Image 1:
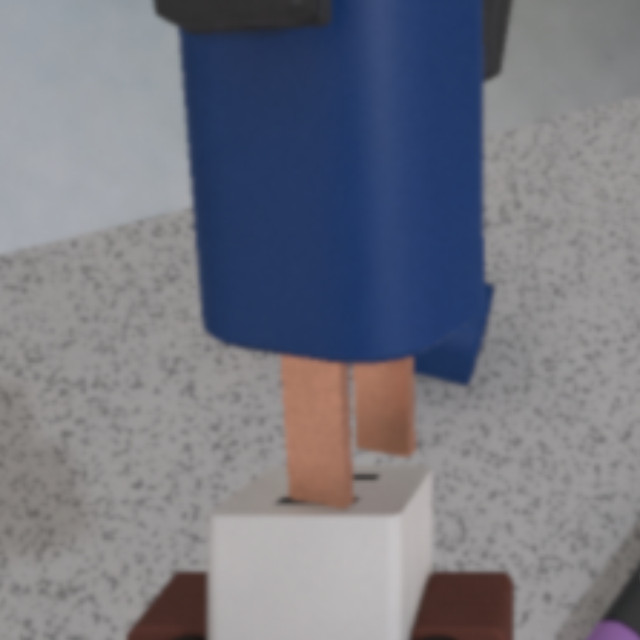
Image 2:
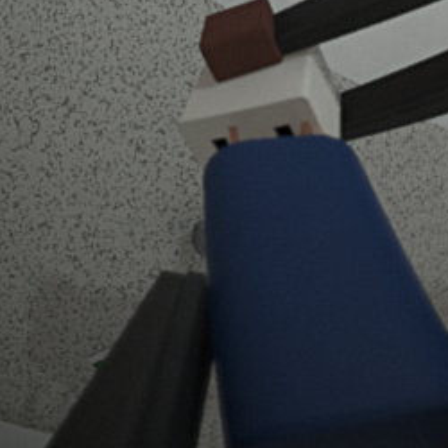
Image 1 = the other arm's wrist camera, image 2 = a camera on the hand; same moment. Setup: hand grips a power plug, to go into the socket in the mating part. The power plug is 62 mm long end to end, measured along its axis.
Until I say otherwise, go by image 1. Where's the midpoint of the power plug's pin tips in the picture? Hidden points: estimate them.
(355, 476)

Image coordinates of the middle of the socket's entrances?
(330, 488)

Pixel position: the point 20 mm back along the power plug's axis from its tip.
(347, 289)

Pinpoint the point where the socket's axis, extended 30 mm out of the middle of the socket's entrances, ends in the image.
(330, 204)

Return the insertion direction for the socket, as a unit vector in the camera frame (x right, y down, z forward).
[-0.01, 1.00, 0.04]

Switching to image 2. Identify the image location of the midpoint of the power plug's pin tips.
(269, 137)

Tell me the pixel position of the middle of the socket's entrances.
(257, 148)

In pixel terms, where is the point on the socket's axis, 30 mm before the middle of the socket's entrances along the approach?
(230, 274)

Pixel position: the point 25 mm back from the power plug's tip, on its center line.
(291, 231)

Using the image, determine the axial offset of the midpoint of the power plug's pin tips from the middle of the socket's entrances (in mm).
2.0

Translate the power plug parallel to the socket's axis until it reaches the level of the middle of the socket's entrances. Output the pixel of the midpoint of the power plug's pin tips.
(270, 130)

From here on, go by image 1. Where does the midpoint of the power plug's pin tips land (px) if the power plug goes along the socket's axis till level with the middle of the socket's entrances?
(355, 496)

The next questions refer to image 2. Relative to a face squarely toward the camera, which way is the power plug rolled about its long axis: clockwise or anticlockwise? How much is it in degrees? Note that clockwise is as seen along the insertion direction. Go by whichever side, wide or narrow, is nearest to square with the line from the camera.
7° clockwise

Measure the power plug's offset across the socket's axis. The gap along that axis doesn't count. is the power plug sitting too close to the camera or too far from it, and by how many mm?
too close to the camera, 5.1 mm

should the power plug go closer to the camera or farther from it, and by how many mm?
farther from the camera, 5.1 mm

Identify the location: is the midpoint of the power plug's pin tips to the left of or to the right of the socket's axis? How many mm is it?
1.8 mm right

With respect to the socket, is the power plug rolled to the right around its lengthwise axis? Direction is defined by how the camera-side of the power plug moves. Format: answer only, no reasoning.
Yes

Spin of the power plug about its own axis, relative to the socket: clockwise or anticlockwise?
Clockwise

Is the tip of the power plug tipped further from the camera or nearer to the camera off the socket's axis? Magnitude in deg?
9° further

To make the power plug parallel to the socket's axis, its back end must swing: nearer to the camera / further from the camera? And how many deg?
9° further

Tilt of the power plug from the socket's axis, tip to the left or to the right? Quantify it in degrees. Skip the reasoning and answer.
12° left

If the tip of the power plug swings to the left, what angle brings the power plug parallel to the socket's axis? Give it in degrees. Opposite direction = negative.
-12

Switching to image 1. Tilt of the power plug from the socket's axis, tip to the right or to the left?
Right
